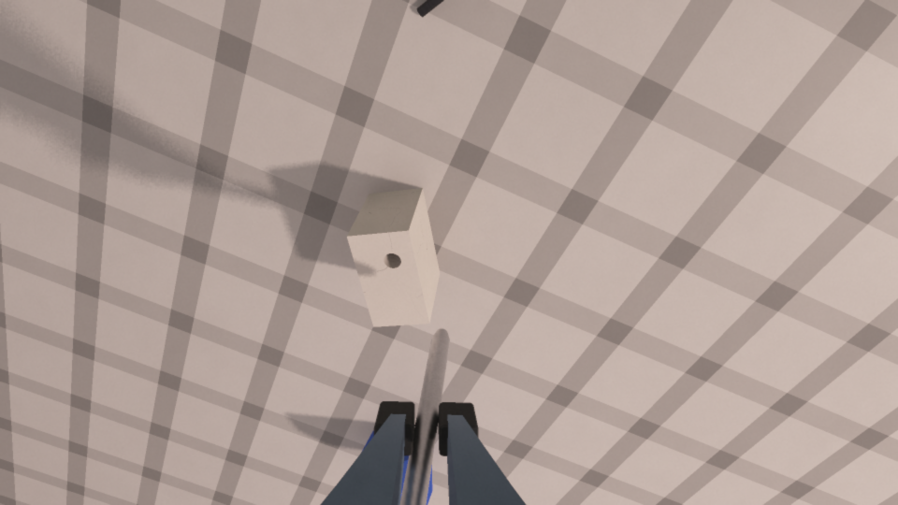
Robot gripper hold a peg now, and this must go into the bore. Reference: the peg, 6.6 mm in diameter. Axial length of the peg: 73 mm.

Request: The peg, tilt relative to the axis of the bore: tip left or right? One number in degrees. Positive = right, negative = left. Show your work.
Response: Tip at (442, 333)
50 mm back along its center line: (422, 448)
If it were straight, that would be at (422, 448)
The difference has a component of 0.1 px left
At about 3.54 px/mm, that's 0.1 / 3.54 = 0.0 mm
Its rear end leans asin(0.0 / 50) = 0° that way
Answer: 0
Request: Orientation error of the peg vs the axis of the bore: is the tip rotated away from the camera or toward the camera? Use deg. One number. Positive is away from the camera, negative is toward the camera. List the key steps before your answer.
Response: Tip at (442, 333)
50 mm back along its center line: (422, 448)
If it were straight, that would be at (422, 448)
The difference has a component of 0.0 px away from the camera
At about 2.3 px/mm, that's 0.0 / 2.3 = 0.0 mm
Its rear end leans asin(0.0 / 50) = 0° that way
Answer: 0
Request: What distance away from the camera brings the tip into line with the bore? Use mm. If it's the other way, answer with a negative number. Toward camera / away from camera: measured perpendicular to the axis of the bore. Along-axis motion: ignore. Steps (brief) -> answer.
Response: Tip at (442, 333), bore at (392, 260)
Gap along the axis ≈ 27.1 mm
Pushed straight in, it lands at (449, 289)
Its miss has a component of 13.7 px away from the camera
Scale that way ≈ 2.04 px/mm
Offset = 13.7 / 2.04 = 6.7 mm
Answer: -6.7
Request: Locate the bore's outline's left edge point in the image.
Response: (383, 258)
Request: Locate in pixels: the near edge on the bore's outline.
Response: (394, 253)
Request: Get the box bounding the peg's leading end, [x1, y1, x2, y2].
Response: [436, 328, 447, 337]
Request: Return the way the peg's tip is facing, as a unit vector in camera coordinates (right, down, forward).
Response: [0.11, -0.53, 0.84]
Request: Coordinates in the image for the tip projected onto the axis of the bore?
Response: (378, 302)
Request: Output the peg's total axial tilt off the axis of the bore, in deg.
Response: 0°
